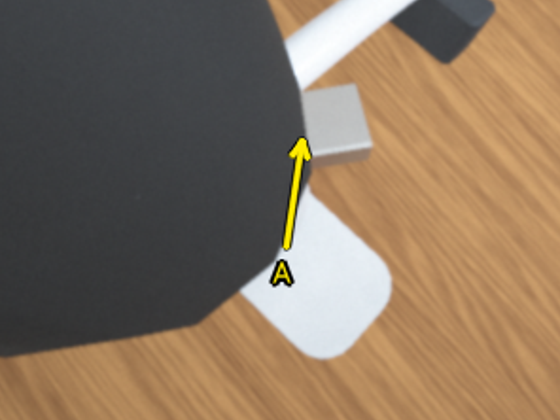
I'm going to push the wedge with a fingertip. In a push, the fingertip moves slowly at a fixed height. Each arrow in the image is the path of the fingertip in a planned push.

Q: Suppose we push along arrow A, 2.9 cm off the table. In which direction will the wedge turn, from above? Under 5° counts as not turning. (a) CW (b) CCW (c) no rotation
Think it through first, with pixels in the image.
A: The push goes from [286, 246] to [302, 141].
In the image, it goes mostly up.
The center of mass is at [323, 133]. Projected to the push's height, it's at [322, 128].
The push's line passes left of the center of mass.
Pushing up, left of the center of mass, turns it clockwise.
Answer: a
